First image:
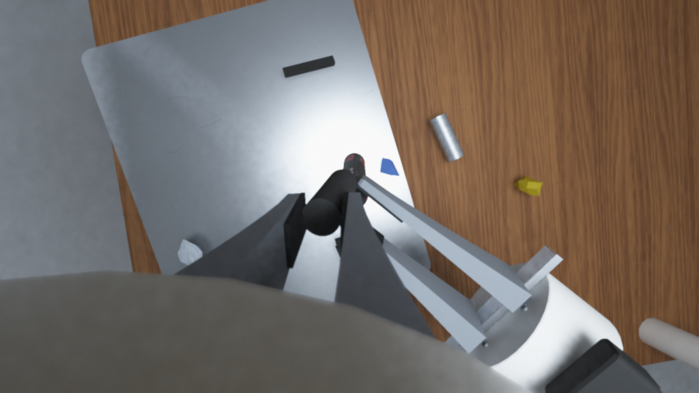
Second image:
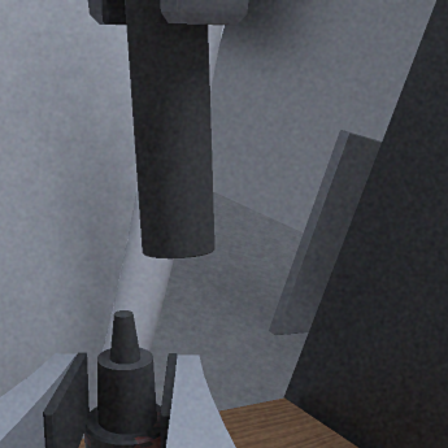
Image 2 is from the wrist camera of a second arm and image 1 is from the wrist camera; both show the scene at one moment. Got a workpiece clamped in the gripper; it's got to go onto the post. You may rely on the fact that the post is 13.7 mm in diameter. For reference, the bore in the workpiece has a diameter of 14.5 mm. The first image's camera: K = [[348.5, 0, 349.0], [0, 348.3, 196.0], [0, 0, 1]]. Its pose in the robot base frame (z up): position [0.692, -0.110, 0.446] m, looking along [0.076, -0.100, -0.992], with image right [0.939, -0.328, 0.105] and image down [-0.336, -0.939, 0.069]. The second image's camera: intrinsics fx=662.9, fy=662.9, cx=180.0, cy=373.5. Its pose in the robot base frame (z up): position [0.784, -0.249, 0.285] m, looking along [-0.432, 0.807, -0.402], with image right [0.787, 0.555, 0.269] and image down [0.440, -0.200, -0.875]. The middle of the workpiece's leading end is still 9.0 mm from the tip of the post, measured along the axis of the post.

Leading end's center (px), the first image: [342, 183]
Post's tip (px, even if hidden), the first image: [352, 208]
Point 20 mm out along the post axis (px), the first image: [352, 220]
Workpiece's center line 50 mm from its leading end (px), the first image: [324, 211]
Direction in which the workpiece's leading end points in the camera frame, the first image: [0.14, -0.28, 0.95]
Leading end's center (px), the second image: [178, 251]
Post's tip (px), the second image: [123, 313]
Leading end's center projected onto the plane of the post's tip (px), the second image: [178, 289]
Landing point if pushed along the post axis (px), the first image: [343, 179]
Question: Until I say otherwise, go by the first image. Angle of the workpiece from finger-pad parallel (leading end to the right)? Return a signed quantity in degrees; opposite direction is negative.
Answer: 7
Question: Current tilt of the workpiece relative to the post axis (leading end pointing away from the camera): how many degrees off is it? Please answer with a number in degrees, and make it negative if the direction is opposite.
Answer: 1
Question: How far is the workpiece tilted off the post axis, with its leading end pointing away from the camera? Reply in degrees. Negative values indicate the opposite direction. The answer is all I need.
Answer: 1
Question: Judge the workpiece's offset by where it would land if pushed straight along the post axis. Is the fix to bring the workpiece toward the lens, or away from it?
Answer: Away from the lens, 18 mm.
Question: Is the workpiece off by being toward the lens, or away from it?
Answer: Toward the lens, 18 mm.
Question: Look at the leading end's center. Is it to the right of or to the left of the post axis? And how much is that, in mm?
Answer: Left, 7 mm
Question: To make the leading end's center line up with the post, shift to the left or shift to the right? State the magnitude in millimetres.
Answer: Right, 7 mm
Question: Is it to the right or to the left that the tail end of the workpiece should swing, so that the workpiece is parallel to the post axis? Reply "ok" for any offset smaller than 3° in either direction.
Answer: Right
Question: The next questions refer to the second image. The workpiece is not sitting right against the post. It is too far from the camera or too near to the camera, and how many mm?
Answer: Too far from the camera, by 15 mm.
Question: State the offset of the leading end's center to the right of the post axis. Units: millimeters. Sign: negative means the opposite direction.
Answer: 12
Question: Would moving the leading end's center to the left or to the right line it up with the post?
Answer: Left
